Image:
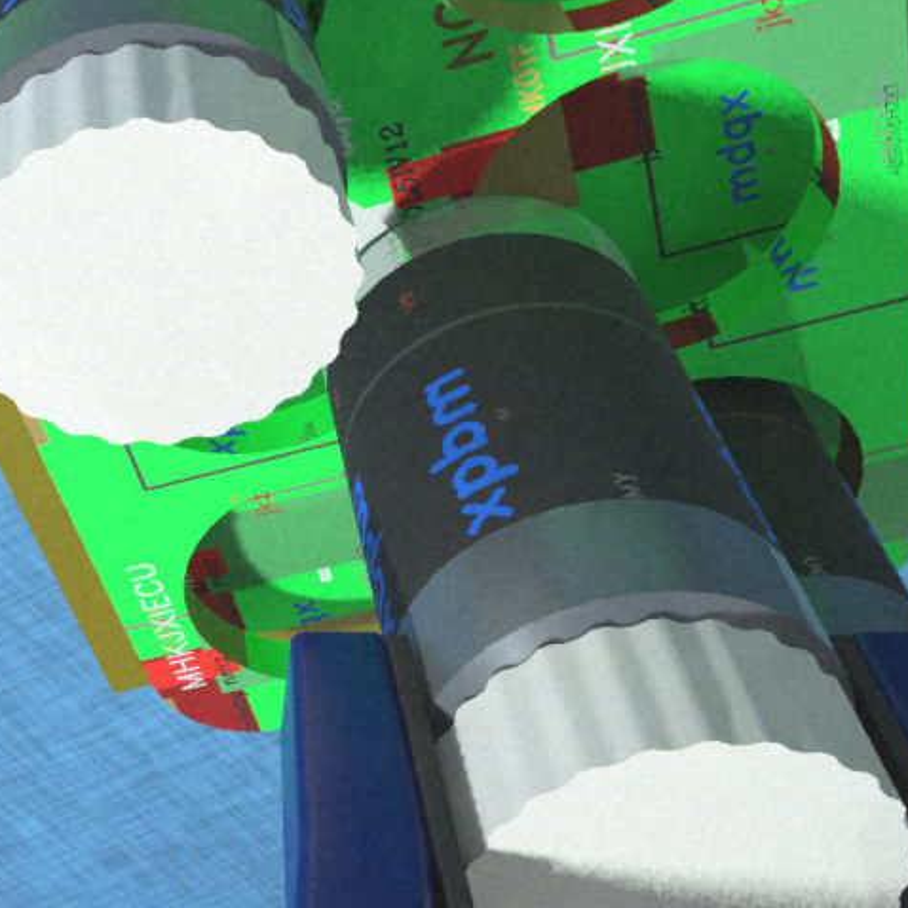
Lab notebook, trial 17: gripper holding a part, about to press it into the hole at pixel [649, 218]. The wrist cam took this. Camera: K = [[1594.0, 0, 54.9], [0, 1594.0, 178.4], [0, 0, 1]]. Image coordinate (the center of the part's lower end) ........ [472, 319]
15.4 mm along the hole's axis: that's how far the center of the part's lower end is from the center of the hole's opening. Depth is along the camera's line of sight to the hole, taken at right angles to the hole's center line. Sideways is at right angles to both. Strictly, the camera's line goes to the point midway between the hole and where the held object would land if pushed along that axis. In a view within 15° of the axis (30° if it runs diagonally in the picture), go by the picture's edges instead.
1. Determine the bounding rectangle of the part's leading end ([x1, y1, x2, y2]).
[332, 201, 614, 426]
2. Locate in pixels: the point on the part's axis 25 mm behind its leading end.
[524, 458]
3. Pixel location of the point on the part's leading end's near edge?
[421, 215]
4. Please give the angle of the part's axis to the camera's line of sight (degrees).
39
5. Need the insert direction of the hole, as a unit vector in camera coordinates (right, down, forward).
[-0.01, -0.57, 0.82]
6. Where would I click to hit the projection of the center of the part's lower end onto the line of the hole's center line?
[690, 293]
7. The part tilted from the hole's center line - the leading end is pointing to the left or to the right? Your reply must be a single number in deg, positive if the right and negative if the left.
-1
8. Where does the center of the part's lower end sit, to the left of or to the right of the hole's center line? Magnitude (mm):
24.4 mm left
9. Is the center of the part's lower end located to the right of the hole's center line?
no
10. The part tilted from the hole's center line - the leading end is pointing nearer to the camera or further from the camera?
further
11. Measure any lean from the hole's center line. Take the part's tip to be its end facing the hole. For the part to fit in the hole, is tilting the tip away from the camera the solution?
No
